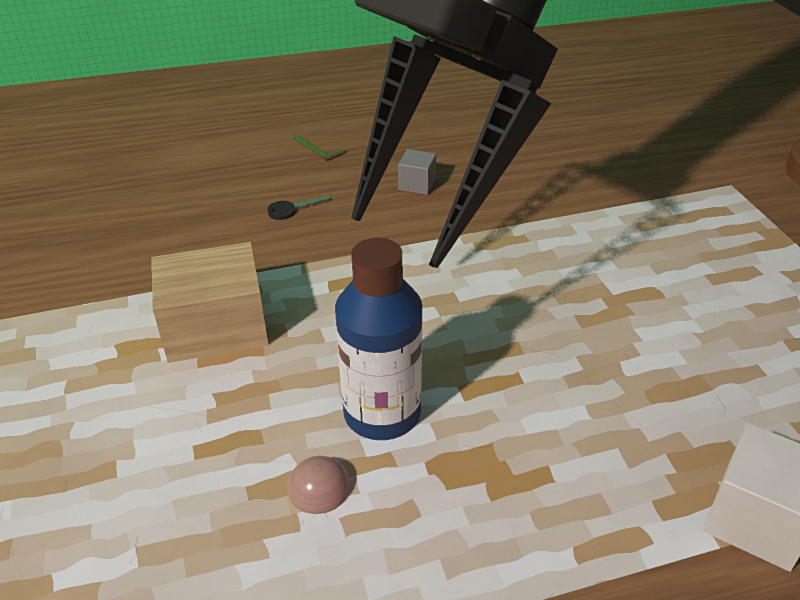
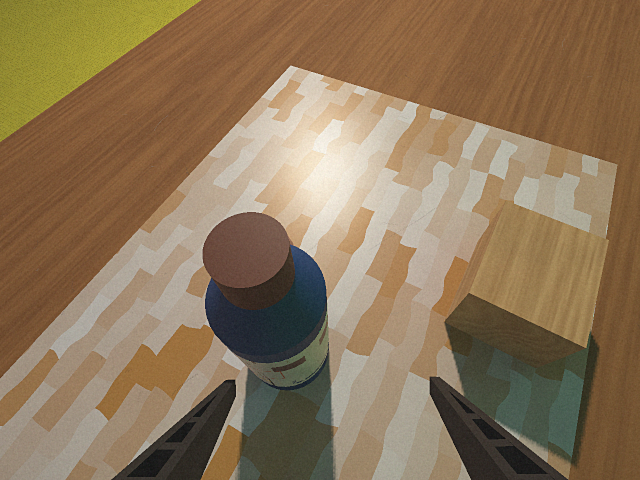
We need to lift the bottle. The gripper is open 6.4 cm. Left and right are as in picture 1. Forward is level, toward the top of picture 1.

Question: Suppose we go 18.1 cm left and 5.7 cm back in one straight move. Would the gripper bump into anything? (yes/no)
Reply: yes
